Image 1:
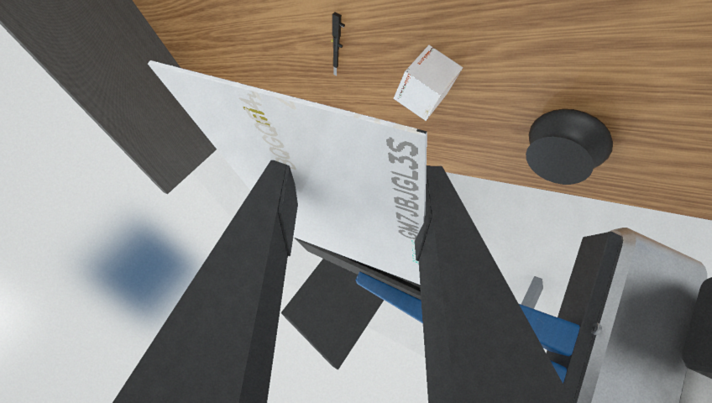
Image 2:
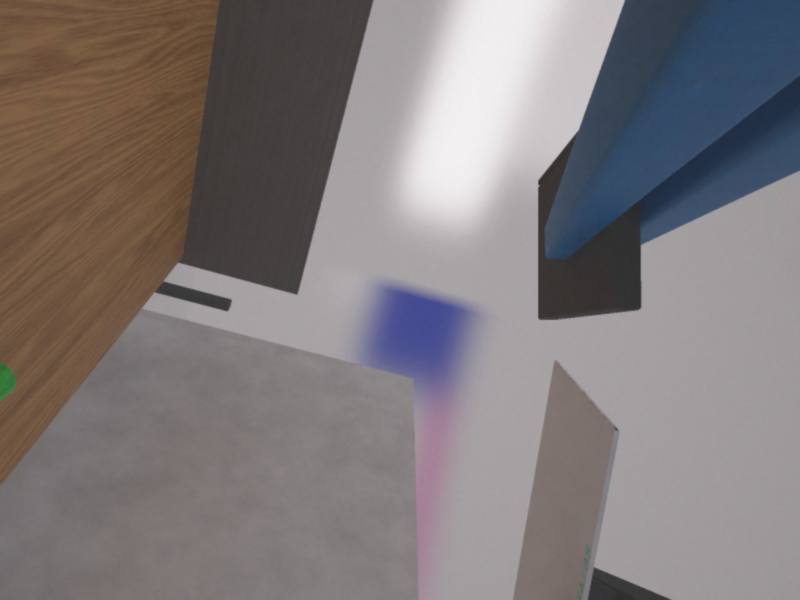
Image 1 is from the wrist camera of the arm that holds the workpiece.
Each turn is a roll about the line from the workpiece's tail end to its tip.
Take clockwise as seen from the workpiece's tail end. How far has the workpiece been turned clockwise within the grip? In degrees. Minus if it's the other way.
22
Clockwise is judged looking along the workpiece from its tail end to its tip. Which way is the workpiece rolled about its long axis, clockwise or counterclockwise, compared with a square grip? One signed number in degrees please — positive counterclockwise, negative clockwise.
-22
